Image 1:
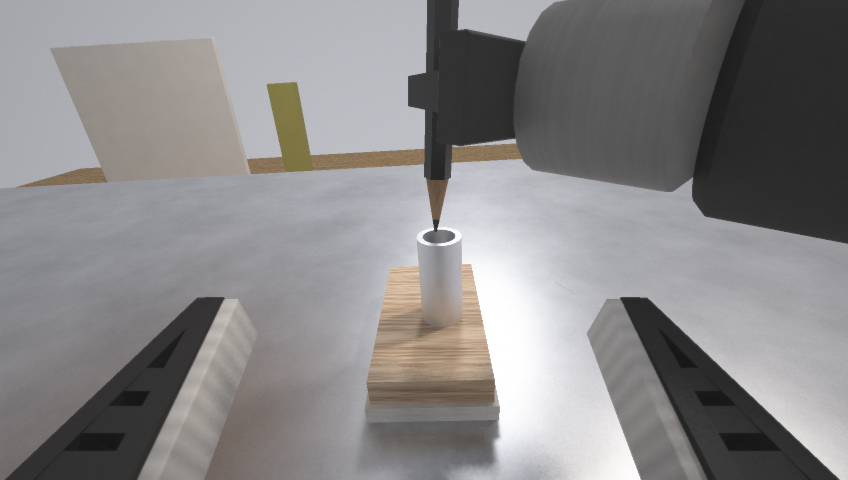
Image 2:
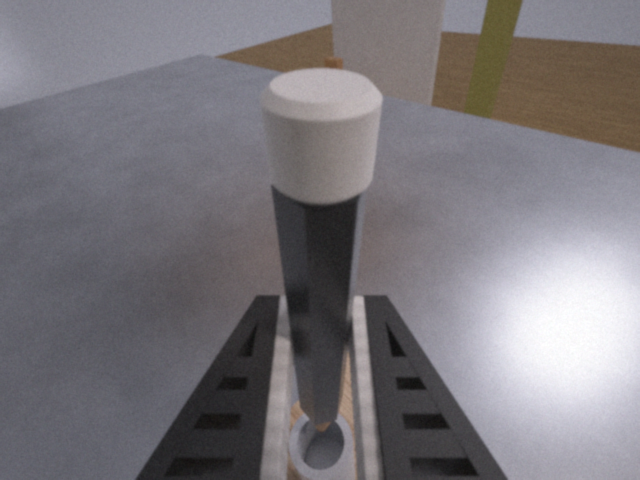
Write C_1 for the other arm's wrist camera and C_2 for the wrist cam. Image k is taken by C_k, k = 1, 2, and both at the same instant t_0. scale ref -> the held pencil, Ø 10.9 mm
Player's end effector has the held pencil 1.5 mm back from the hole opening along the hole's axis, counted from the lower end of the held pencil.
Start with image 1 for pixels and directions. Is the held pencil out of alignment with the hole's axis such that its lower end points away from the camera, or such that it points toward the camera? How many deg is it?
3° toward
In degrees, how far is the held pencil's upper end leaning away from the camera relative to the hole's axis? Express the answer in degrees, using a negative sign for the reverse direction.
3
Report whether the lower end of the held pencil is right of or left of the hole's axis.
Left
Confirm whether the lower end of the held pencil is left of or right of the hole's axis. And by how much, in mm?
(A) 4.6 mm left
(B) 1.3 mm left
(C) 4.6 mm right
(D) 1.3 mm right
B
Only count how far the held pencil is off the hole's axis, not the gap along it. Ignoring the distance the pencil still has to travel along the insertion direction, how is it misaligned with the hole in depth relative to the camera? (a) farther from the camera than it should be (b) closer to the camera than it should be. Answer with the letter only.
a
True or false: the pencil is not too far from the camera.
False
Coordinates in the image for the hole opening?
(439, 236)
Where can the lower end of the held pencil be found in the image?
(435, 231)
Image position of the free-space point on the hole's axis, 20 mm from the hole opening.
(437, 191)
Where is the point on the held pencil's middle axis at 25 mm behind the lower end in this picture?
(437, 173)
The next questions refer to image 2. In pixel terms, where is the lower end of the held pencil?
(321, 431)
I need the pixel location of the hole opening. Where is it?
(320, 441)
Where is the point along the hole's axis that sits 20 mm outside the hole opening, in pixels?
(313, 417)
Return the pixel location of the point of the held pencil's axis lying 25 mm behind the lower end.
(321, 400)
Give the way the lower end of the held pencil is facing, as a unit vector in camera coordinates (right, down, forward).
[0.00, 0.72, 0.69]
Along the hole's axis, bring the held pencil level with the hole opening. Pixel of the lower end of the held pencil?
(321, 433)
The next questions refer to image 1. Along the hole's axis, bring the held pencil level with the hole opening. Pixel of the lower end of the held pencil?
(435, 234)
